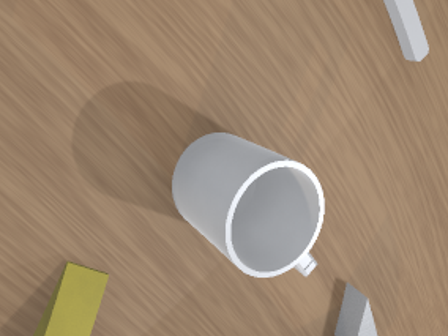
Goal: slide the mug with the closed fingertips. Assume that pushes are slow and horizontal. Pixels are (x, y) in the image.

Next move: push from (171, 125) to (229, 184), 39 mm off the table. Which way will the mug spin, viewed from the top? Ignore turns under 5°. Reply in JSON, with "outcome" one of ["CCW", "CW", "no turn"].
{"outcome": "no turn"}
